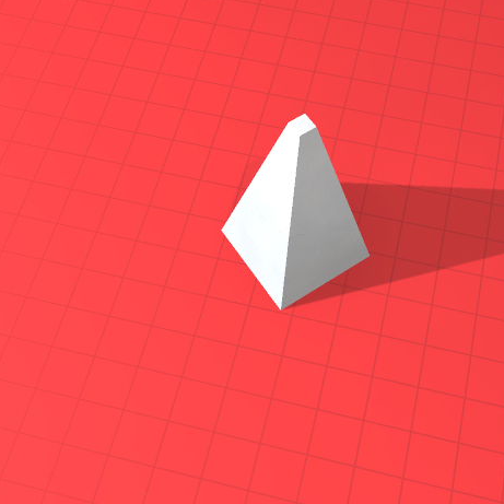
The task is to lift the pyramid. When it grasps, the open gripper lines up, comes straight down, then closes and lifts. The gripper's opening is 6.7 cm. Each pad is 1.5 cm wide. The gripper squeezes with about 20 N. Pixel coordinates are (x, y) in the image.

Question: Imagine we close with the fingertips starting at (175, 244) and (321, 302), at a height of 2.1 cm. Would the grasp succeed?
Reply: No.
